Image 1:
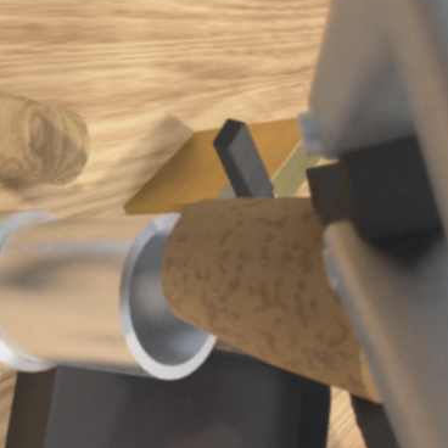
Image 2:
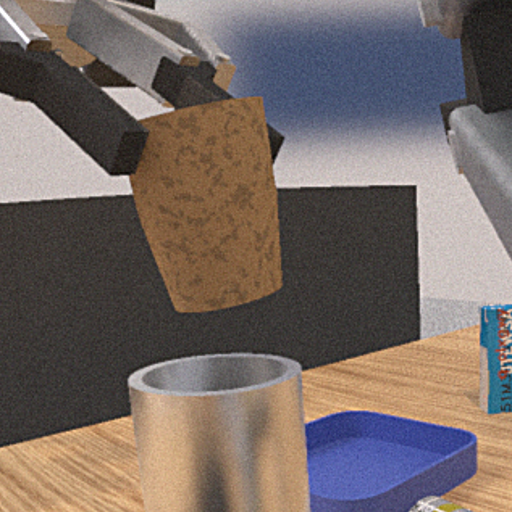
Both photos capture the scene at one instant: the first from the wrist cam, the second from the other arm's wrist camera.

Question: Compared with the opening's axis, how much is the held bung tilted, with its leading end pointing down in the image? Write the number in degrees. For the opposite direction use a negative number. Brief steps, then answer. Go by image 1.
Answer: Leading end at (202, 260)
30 mm back along its center line: (332, 290)
If it were straight, that would be at (333, 261)
The difference has a component of 28.7 px down in the image
At about 5.48 px/mm, that's 28.7 / 5.48 = 5.2 mm
Its rear end leans asin(5.2 / 30) = 10° that way, so its leading end points up in the image
=> -10
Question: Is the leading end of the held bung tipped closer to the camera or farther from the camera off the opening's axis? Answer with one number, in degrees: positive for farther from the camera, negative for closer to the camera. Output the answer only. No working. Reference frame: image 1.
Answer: -1
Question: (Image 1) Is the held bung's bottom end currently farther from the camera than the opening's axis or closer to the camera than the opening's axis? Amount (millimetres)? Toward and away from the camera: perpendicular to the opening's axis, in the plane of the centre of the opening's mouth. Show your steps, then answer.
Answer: Image 1: leading end at (202, 260), opening at (176, 296)
Image 2: leading end at (228, 295), opening at (214, 372)
Let g be the gap along the axis, d the offset away from image 1's camera, and s the offset downward in image 1
s ≈ -7.9 mm
In image 1 it looks 4.9 mm out along the axis: 0.77 g + 0.63 d + 0.02 s = 4.9
In image 2 it looks 17.8 mm out along the axis: 0.97 g - 0.22 d - 0.06 s = 17.8
Solving: g = 15.4 mm, d = -10.8 mm
=> 10.8 mm closer
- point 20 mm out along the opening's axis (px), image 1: (248, 299)
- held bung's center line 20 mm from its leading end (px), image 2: (209, 212)
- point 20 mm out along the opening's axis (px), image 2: (207, 282)
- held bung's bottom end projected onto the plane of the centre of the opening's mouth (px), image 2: (233, 359)
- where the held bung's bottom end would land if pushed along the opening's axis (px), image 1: (146, 260)
